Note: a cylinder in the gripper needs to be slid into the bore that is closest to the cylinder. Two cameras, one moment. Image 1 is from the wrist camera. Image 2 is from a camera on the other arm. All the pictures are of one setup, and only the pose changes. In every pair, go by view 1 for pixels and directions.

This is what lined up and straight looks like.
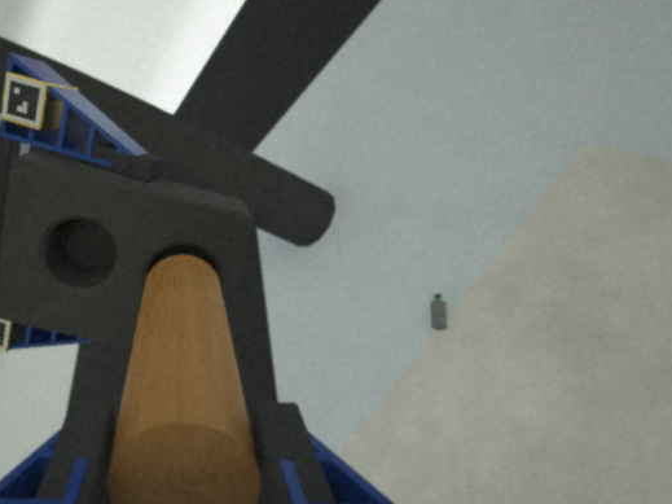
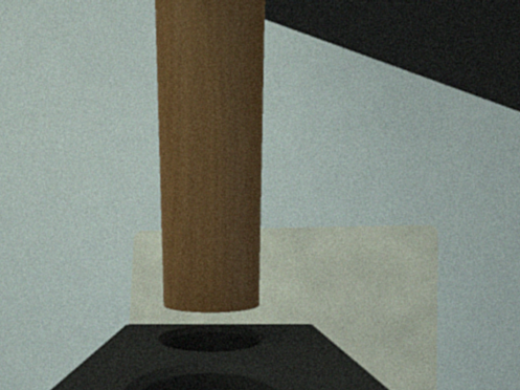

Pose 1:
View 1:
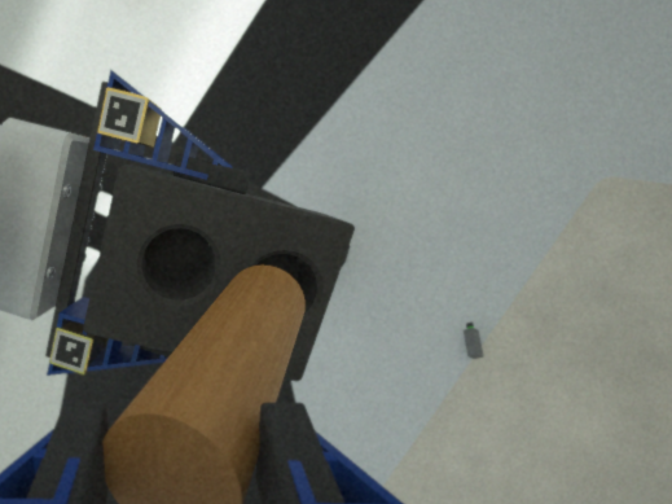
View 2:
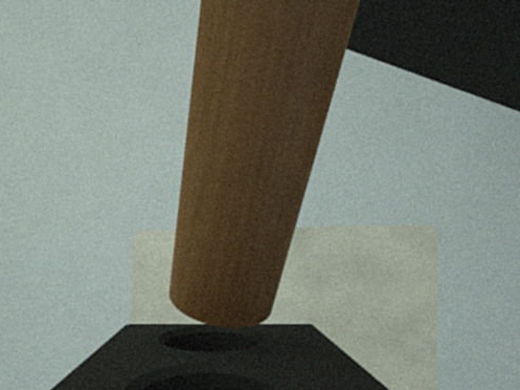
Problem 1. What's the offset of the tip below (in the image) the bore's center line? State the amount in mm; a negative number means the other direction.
0.4

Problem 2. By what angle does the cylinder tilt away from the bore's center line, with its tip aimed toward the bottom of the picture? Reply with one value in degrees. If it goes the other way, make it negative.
-4
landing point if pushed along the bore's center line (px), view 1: (257, 292)
